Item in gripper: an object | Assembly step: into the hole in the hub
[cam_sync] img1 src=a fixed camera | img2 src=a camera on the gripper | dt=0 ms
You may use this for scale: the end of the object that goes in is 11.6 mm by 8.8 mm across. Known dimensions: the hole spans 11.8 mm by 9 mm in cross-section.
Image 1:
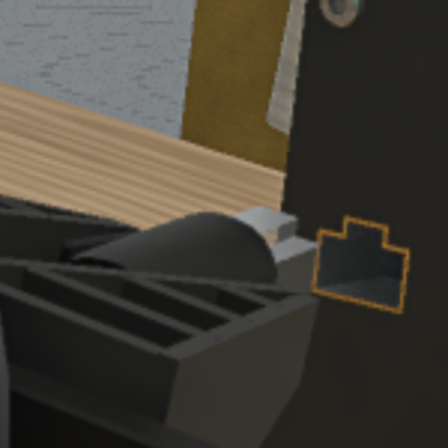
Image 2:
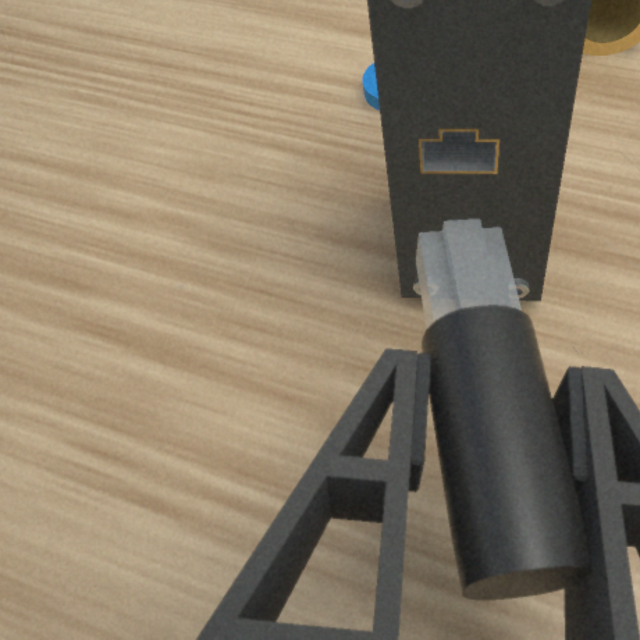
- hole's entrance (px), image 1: [360, 271]
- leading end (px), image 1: [269, 257]
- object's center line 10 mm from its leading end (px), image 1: [234, 270]
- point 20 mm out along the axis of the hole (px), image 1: [265, 289]
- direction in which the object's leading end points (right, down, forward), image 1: [0.24, -0.15, 0.96]
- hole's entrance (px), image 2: [458, 156]
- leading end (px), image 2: [457, 243]
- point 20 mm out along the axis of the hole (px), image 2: [454, 255]
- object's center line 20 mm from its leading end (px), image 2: [482, 367]
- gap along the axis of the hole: 20.7 mm
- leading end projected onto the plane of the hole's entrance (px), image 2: [461, 138]
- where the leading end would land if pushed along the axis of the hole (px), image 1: [367, 239]
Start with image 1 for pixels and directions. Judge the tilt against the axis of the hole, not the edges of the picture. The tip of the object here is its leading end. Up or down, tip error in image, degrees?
Up 5°
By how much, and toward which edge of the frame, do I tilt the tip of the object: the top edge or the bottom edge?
5° toward the bottom edge
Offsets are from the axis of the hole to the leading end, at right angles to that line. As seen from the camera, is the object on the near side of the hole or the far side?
near
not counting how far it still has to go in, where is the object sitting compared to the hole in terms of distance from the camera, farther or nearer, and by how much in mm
nearer, 1.8 mm
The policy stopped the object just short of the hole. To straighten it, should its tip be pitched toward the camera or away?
Its tip should be pitched toward the camera.
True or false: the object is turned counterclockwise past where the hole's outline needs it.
False
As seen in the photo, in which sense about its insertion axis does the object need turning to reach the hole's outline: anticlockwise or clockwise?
anticlockwise
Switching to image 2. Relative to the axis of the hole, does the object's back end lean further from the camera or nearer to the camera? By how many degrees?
1 degree further
